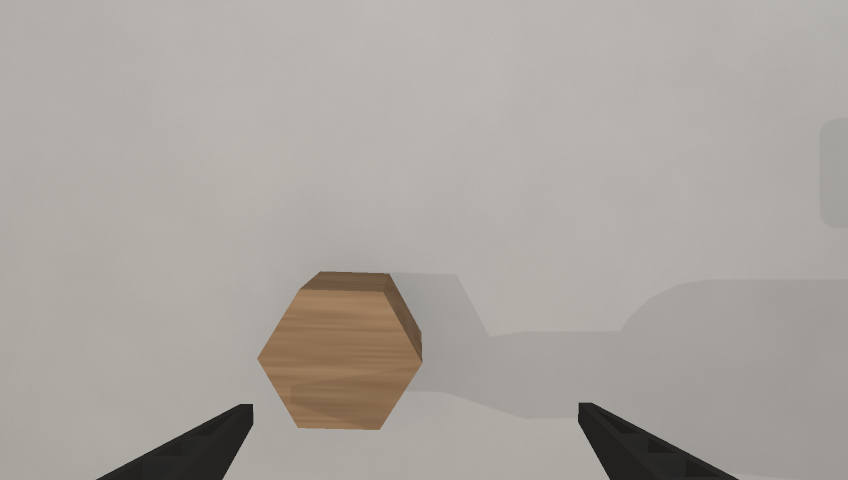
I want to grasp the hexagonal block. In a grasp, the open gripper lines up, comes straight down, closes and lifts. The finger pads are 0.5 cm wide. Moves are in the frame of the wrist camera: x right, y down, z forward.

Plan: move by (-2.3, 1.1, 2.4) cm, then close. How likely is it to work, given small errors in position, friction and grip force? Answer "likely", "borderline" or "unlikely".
unlikely

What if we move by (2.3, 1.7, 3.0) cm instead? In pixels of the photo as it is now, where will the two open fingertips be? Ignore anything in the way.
(358, 434) and (620, 432)

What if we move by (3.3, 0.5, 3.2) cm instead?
(391, 393) and (649, 392)

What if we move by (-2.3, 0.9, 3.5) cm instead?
(219, 403) and (475, 402)

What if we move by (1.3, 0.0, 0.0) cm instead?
(305, 413) and (630, 412)

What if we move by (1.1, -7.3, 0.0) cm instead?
(295, 128) and (620, 129)

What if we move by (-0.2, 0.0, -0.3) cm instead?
(240, 417) and (572, 415)
